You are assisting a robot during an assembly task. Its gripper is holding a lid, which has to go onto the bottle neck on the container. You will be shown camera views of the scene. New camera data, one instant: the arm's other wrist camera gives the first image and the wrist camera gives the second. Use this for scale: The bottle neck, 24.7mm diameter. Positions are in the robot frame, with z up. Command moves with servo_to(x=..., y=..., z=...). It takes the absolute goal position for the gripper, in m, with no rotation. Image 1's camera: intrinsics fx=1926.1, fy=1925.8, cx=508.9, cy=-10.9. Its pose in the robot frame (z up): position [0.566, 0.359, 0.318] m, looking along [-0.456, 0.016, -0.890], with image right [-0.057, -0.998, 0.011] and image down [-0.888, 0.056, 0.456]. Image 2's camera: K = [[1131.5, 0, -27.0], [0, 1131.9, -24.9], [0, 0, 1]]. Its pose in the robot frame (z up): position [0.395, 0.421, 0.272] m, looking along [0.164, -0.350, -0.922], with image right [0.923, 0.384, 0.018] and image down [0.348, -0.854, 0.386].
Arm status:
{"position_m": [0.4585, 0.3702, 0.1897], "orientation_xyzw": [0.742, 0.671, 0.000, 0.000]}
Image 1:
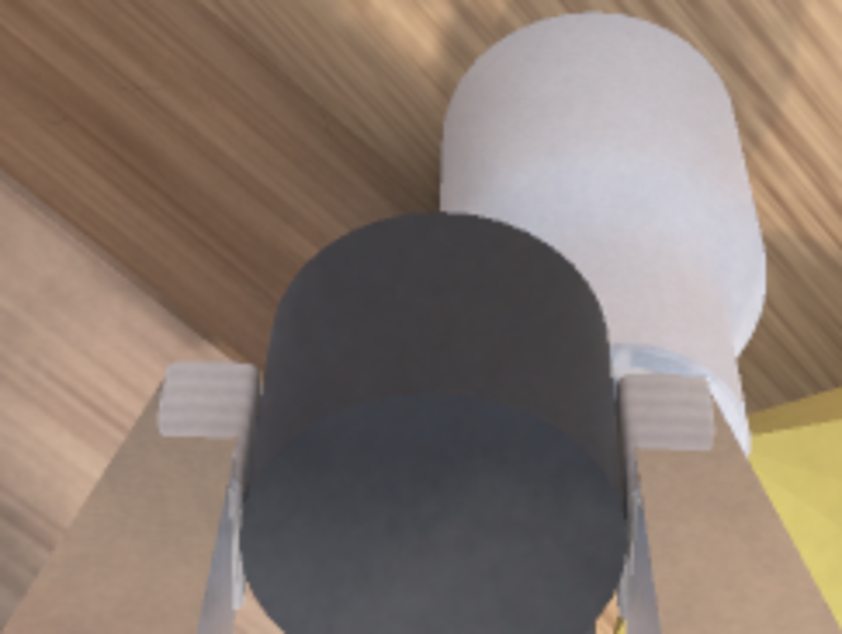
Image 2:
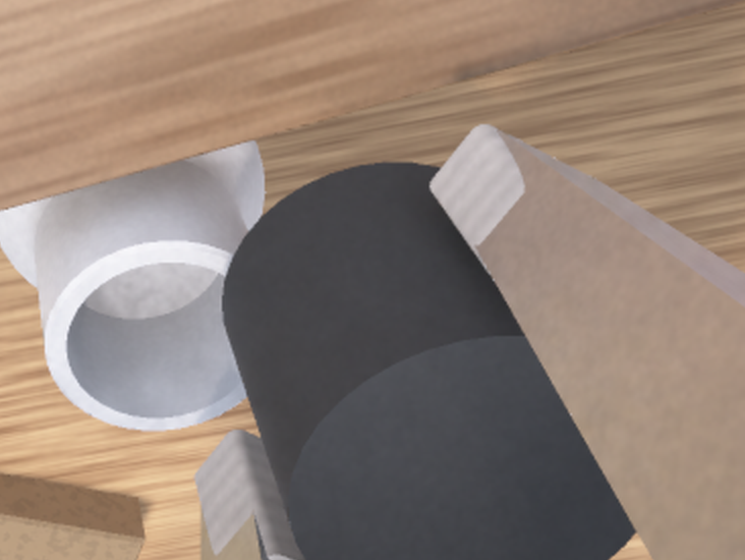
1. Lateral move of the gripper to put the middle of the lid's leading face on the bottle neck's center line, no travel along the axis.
servo_to(x=0.4436, y=0.3548, z=0.1897)
